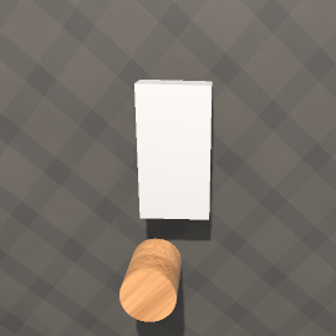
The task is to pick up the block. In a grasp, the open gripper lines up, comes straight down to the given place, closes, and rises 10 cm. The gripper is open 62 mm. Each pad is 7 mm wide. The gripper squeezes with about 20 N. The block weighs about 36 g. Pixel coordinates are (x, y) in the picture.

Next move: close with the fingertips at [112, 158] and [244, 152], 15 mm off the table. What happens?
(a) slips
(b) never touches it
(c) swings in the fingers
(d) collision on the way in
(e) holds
e
